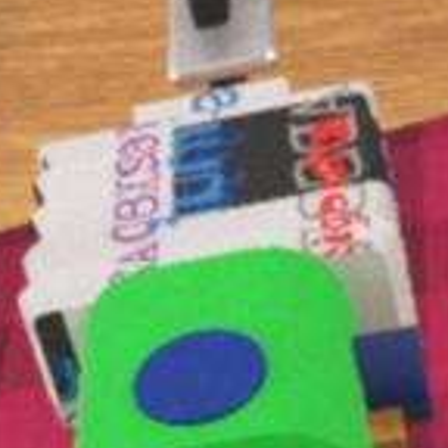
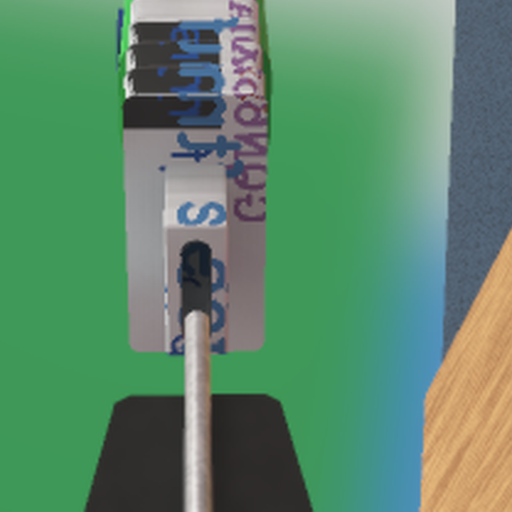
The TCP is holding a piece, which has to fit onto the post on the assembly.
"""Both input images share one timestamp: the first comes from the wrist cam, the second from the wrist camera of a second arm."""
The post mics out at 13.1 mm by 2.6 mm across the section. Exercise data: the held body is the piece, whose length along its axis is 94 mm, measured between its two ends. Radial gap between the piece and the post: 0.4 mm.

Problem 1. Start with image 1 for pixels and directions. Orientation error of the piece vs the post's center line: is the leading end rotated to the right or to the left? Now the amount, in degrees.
0°
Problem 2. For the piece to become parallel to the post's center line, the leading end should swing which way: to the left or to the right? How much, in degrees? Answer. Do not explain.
0°
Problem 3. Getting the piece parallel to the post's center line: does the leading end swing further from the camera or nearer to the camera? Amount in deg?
0°
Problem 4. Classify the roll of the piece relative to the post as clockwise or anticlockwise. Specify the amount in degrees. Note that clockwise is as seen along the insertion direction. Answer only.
0°
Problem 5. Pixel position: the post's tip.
(223, 72)
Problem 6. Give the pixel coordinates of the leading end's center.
(215, 116)
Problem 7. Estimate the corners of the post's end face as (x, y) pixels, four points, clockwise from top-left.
(174, 77), (271, 57), (273, 66), (176, 86)
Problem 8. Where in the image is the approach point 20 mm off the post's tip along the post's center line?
(227, 166)
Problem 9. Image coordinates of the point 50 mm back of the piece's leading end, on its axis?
(225, 412)
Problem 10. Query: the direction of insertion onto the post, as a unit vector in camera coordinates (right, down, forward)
[-0.03, -0.47, 0.88]
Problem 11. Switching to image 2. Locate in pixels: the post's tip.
(197, 358)
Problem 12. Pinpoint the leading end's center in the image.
(196, 293)
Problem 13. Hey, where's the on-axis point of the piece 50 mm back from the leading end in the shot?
(195, 71)
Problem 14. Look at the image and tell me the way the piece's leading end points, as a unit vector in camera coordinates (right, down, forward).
[0.02, 0.40, -0.92]
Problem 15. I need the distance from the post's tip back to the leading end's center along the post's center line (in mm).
9.5 mm
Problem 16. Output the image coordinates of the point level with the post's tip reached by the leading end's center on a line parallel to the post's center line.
(196, 349)
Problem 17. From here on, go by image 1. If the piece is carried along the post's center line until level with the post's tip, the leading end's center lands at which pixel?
(214, 73)
